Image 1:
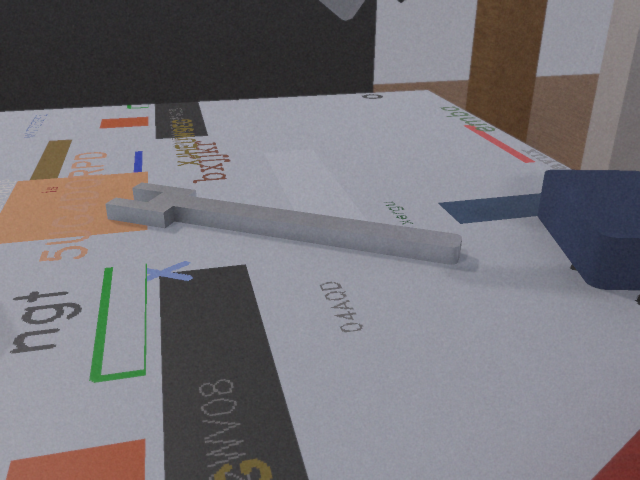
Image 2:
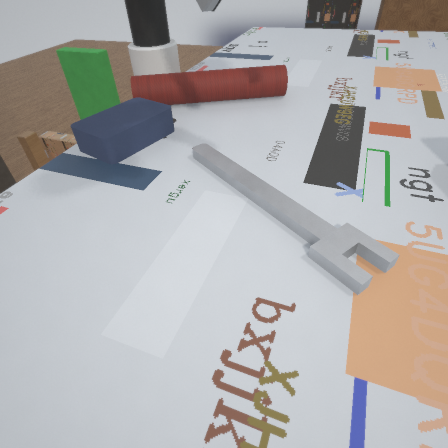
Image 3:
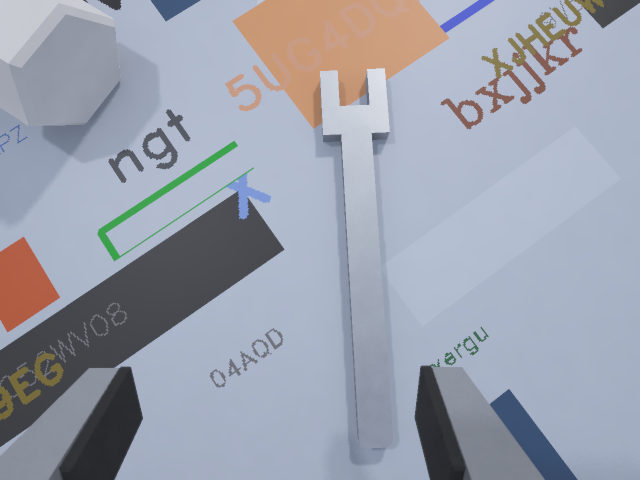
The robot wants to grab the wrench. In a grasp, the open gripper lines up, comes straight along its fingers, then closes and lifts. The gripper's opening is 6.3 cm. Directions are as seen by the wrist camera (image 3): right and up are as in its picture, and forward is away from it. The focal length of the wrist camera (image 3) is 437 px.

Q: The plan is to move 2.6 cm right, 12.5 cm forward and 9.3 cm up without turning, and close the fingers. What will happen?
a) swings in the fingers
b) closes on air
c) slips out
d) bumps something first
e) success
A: c

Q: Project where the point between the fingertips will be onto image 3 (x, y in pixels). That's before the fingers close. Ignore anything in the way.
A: [351, 125]

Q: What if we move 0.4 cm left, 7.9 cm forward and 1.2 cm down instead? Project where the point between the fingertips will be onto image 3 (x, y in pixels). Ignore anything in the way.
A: [287, 353]

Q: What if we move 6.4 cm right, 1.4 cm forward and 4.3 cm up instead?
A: [529, 205]

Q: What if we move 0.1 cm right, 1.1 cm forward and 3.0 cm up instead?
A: [286, 255]

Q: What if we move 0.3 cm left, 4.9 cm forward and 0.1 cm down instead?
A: [282, 345]
